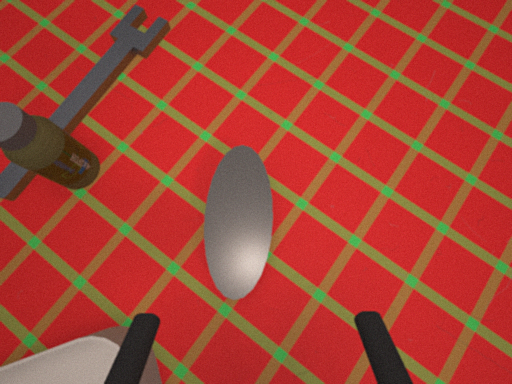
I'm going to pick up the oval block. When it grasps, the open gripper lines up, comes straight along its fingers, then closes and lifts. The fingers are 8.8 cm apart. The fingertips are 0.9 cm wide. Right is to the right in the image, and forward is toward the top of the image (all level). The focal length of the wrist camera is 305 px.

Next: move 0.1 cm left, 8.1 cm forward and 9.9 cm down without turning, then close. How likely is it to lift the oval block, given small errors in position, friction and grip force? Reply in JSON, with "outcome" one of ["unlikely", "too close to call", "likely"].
{"outcome": "likely"}

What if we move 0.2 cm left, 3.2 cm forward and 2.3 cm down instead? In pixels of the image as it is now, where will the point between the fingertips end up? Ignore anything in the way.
(252, 250)

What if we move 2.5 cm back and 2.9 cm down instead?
(257, 362)
